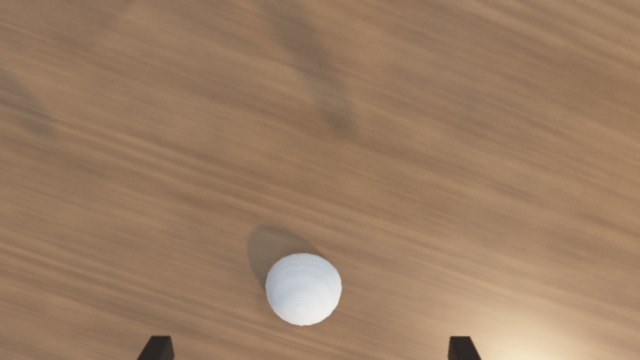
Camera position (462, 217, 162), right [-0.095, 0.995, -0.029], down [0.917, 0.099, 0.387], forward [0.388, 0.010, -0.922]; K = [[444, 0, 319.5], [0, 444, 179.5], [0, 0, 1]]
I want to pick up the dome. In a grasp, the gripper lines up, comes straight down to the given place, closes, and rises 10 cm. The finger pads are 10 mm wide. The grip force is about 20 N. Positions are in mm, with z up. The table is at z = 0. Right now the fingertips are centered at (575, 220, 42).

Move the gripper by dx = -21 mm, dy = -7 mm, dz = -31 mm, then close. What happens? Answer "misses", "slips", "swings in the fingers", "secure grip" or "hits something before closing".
misses
